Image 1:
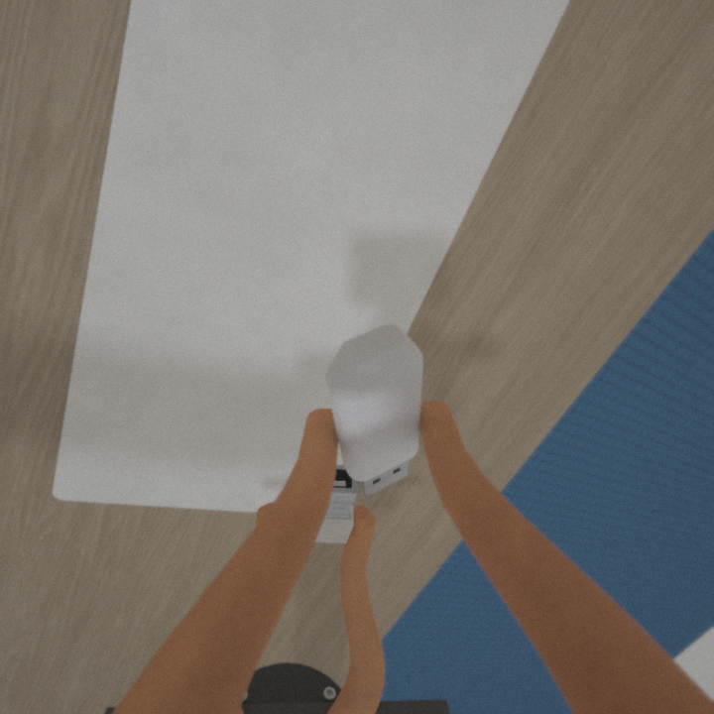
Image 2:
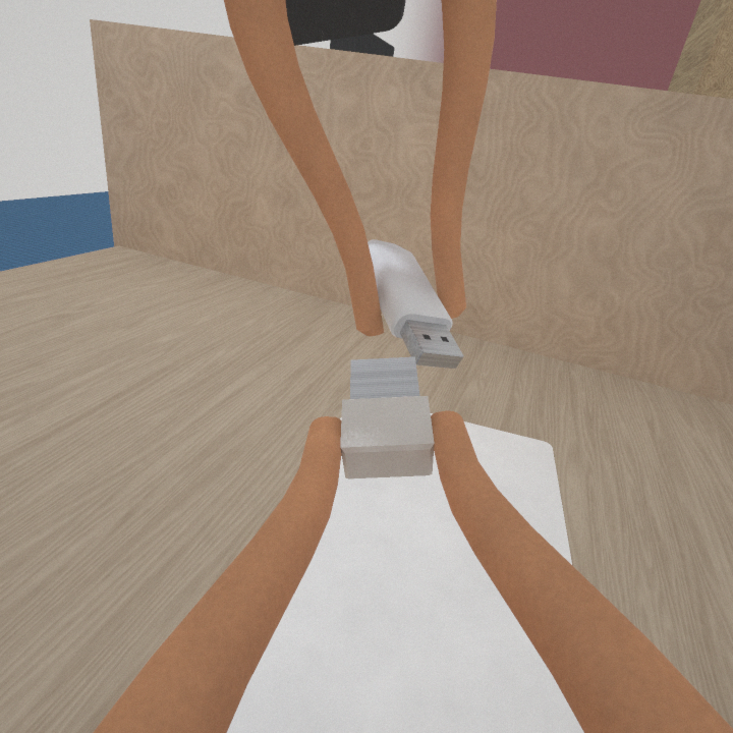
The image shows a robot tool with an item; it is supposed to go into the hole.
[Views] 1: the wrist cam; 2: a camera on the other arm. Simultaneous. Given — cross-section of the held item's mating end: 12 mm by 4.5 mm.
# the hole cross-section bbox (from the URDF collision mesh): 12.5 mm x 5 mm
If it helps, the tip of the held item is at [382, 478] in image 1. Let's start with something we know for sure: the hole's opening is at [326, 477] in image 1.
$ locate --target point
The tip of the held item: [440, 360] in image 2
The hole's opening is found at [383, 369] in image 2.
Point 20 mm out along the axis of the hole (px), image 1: [338, 430]
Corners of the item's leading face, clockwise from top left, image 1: [356, 482], [399, 460], [408, 475], [365, 497]
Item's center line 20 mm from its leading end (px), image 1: [379, 436]
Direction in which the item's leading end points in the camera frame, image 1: [0.07, 0.63, 0.78]
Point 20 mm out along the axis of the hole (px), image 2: [380, 317]
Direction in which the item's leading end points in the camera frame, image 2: [0.27, 0.71, -0.65]
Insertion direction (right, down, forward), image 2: [0.01, 0.71, -0.71]
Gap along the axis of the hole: 0.0017 m
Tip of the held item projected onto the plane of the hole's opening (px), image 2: [440, 365]
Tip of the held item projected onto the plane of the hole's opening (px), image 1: [381, 482]

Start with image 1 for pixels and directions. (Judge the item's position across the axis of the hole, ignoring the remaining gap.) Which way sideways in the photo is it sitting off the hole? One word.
right

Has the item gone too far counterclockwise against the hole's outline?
Yes

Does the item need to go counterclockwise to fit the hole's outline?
No

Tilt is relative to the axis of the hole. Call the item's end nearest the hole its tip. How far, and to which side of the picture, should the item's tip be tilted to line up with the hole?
13° to the left

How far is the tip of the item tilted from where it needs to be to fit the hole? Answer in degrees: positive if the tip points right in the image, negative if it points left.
+13°

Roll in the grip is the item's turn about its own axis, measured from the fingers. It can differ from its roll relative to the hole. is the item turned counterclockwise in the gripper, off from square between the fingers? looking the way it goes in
yes

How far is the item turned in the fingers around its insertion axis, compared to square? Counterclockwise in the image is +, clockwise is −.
25°

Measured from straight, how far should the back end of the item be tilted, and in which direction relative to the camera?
8°, away from the camera

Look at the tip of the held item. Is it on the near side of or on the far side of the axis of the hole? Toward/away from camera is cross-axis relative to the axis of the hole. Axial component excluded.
Far side
